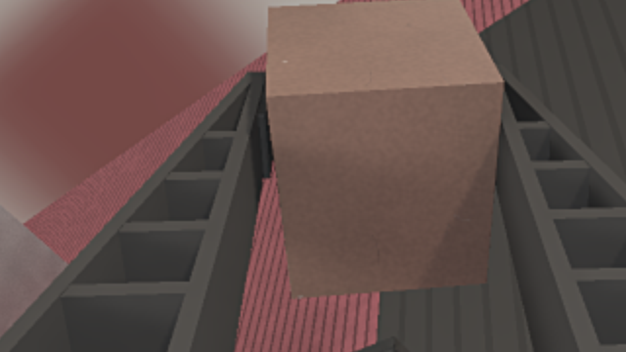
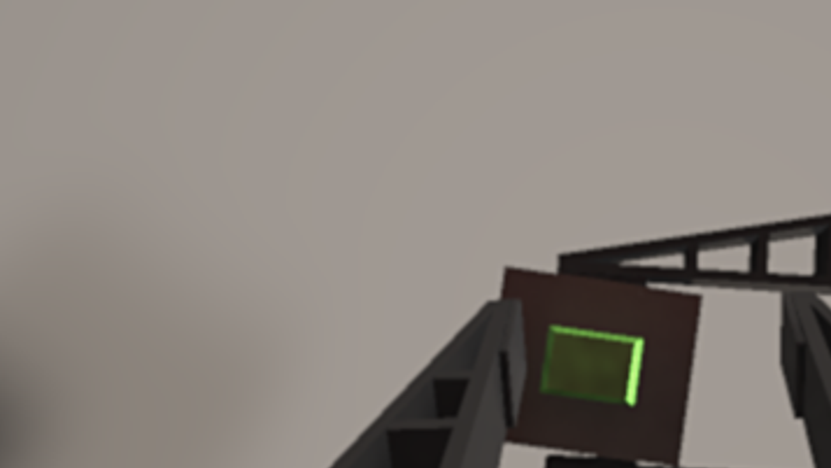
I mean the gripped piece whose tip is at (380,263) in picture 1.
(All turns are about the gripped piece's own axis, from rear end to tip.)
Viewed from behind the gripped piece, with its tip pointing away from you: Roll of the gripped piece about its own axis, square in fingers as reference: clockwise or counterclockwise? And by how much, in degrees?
5 degrees counterclockwise
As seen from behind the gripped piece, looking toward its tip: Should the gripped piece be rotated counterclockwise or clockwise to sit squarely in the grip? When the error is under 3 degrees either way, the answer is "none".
Clockwise
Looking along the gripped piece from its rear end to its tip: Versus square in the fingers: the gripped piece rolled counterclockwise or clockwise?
Counterclockwise
